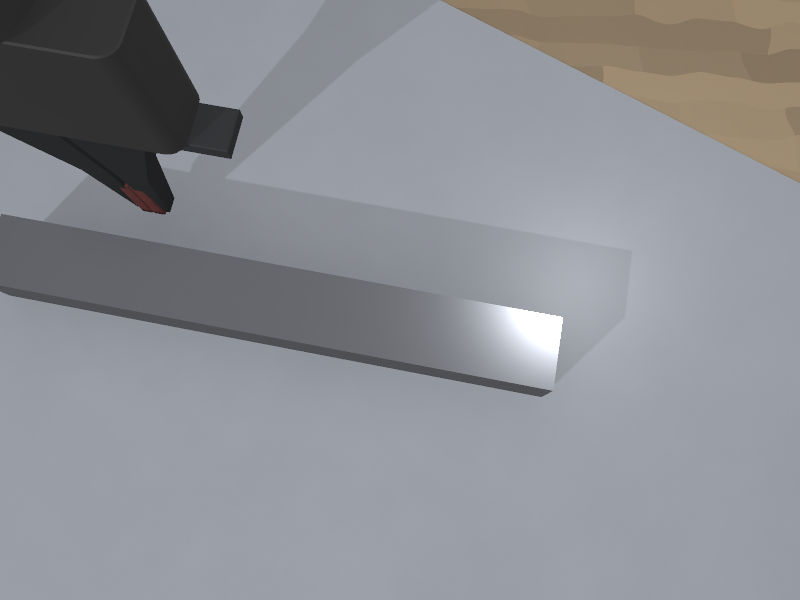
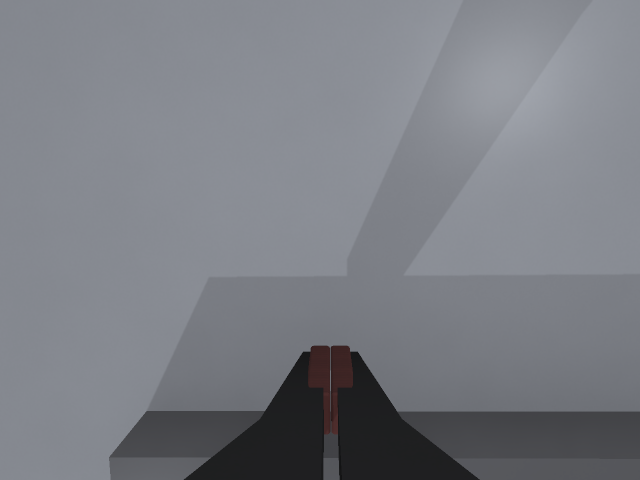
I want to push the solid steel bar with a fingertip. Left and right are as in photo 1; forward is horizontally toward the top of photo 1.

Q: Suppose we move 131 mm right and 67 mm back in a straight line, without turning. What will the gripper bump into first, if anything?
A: The solid steel bar
